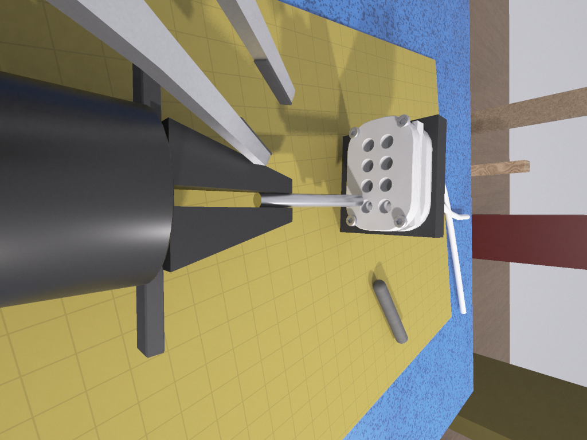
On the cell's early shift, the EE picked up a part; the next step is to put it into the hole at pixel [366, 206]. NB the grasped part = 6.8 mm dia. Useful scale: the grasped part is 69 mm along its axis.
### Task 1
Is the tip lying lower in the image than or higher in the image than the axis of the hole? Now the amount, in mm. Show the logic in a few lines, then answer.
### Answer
Tip at x=359, y=200, hole at x=366, y=206
Gap along the axis ≈ 1.4 mm
Pushed straight in, it lands at x=360, y=200
Its miss has a component of 5.0 px toward the top of the picture
Scale that way ≈ 1.72 px/mm
Offset = 5.0 / 1.72 = 2.9 mm
Final answer: higher, 2.9 mm

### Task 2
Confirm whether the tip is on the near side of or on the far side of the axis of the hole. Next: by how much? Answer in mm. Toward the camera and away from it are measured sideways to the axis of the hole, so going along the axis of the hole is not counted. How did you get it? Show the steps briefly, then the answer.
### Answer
Tip at x=359, y=200, hole at x=366, y=206
Gap along the axis ≈ 1.4 mm
Pushed straight in, it lands at x=360, y=200
Its miss has a component of 6.4 px to the far side
Scale that way ≈ 1.45 px/mm
Offset = 6.4 / 1.45 = 4.4 mm
Final answer: far side, 4.4 mm

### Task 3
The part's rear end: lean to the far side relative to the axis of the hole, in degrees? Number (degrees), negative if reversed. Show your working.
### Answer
Tip at x=359, y=200
50 mm back along its center line: x=291, y=200
If it were straight, that would be at x=297, y=193
The difference has a component of 5.1 px to the far side
At about 1.42 px/mm, that's 5.1 / 1.42 = 3.6 mm
Its rear end leans asin(3.6 / 50) = 4° that way, so its tip points to the near side
Final answer: 4

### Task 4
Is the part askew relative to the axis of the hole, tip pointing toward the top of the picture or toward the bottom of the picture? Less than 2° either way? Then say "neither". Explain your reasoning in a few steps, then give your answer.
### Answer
Tip at x=359, y=200
50 mm back along its center line: x=291, y=200
If it were straight, that would be at x=297, y=193
The difference has a component of 7.9 px toward the bottom of the picture
At about 2.11 px/mm, that's 7.9 / 2.11 = 3.7 mm
Its rear end leans asin(3.7 / 50) = 4° that way, so its tip points toward the top of the picture
Final answer: up

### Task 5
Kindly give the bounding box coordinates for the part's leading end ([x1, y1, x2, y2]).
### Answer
[354, 194, 363, 206]

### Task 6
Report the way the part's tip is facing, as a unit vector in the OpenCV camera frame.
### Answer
[0.78, -0.03, 0.62]

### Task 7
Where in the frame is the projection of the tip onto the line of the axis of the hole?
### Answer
x=364, y=206
